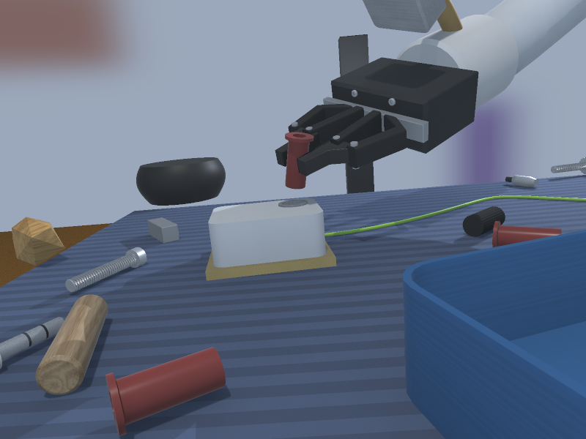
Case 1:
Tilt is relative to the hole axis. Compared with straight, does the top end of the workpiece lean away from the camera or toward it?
toward
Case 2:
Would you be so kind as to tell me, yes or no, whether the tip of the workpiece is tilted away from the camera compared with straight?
Yes
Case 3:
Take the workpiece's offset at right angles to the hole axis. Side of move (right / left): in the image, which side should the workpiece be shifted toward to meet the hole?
Left
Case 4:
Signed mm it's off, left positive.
-2.5 mm
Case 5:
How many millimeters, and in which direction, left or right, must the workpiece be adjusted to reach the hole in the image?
2.5 mm, left
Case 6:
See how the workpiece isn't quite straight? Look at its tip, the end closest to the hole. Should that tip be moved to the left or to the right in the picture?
Right
